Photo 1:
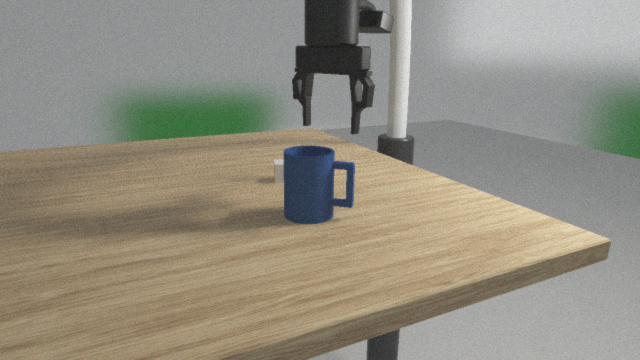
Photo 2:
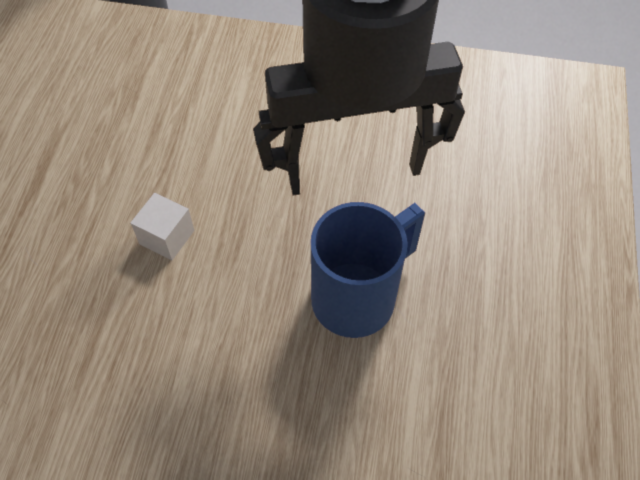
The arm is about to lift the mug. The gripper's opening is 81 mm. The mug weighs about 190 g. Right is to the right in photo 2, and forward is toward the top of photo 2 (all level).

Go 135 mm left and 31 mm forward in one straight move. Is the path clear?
Yes
